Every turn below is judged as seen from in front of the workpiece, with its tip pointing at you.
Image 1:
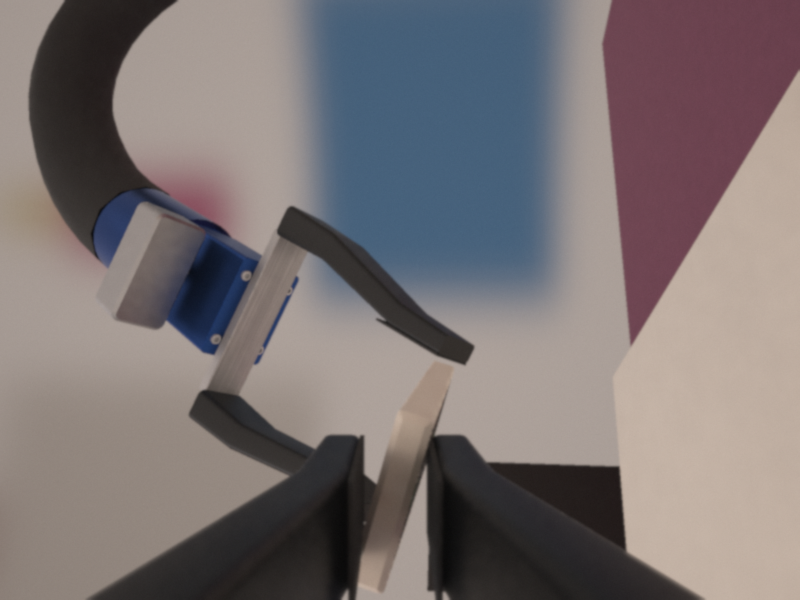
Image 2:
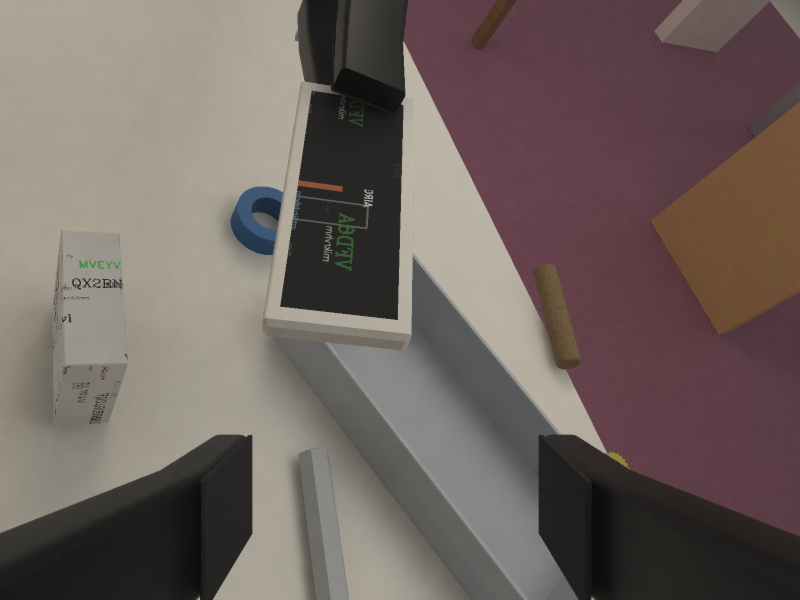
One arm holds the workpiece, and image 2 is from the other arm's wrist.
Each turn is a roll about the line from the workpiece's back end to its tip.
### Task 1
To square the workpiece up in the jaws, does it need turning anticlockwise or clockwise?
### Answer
Clockwise

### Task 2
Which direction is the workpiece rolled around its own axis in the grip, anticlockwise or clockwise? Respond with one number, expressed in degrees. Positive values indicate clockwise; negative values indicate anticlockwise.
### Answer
-16.2
